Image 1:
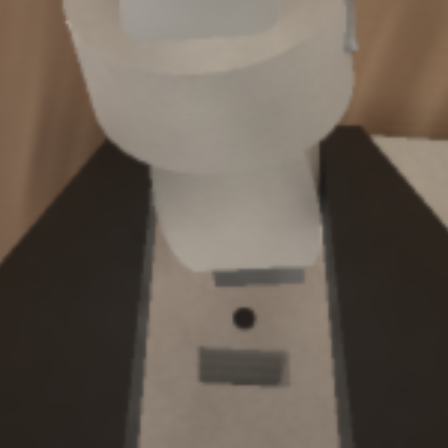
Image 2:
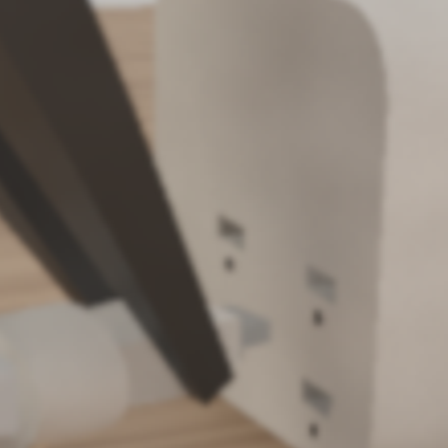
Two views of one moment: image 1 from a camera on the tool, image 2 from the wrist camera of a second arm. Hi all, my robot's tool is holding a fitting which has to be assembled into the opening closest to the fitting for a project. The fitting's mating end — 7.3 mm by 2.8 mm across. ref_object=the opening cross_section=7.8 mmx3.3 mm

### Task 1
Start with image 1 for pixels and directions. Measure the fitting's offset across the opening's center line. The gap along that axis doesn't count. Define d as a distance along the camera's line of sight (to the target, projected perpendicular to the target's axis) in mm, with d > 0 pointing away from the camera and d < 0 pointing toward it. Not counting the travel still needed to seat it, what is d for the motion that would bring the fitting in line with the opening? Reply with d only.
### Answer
-3.7

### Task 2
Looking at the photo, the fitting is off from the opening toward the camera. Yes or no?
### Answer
No

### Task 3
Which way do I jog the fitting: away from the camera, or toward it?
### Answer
toward

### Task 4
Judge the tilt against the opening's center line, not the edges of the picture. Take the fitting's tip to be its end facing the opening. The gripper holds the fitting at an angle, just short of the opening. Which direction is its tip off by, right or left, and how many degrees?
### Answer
Right, 14 degrees

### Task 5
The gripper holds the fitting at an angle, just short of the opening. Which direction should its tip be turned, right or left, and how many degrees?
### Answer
Left, 14 degrees

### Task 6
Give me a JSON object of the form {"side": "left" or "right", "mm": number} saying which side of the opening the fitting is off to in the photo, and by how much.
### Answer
{"side": "left", "mm": 1.2}

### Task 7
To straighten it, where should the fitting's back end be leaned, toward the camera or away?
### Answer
It should be leaned away from the camera.

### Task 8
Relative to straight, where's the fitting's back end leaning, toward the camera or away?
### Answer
It's leaning toward the camera.
